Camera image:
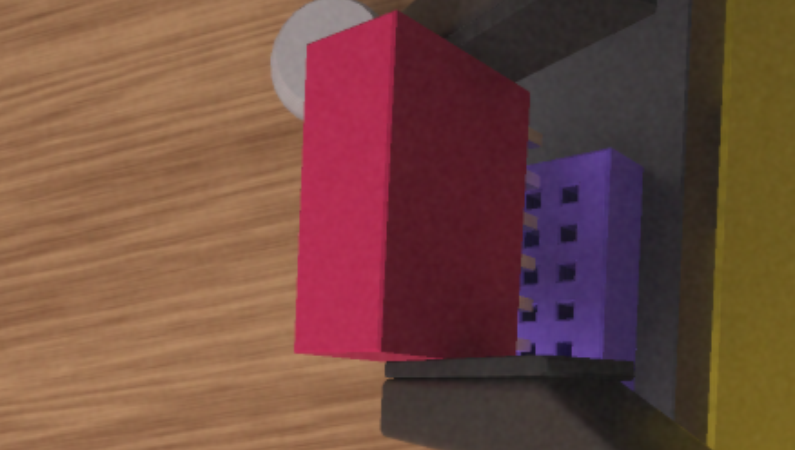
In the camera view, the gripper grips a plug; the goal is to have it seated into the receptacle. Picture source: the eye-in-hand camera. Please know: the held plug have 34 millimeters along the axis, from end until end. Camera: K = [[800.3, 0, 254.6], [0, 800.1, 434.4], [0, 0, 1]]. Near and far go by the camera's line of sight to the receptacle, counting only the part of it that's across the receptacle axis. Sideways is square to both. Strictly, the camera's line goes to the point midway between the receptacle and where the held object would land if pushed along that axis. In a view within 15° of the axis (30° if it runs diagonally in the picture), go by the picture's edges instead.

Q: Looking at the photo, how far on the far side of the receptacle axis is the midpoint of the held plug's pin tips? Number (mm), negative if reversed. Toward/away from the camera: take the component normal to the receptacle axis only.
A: +3
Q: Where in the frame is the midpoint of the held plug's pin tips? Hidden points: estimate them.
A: (511, 246)
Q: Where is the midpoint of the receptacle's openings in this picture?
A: (546, 292)
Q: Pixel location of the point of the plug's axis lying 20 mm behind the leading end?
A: (422, 217)
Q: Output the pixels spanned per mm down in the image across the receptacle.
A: 7.8
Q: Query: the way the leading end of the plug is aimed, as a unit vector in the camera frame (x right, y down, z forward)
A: [0.72, 0.00, 0.70]
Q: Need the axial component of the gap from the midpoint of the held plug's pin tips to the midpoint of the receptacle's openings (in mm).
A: 8
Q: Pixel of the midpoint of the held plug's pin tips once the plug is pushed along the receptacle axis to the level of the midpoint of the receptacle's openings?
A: (541, 256)
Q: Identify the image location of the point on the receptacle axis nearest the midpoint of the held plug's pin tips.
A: (517, 285)
